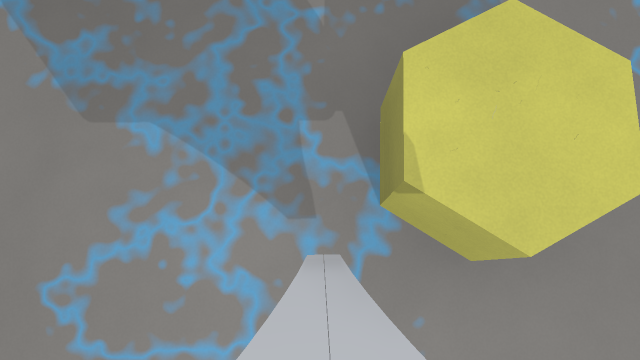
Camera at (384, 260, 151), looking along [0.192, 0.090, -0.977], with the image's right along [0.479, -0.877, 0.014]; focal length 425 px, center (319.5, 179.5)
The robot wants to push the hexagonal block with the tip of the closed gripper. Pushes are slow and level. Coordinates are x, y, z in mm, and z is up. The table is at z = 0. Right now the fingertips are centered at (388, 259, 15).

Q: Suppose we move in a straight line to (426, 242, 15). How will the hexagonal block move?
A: It slides along with almost no turn.

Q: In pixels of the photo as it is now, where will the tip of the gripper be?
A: (424, 184)

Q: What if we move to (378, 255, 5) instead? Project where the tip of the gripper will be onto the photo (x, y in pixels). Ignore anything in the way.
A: (317, 295)

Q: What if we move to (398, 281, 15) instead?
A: (279, 200)

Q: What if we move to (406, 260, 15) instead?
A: (348, 209)
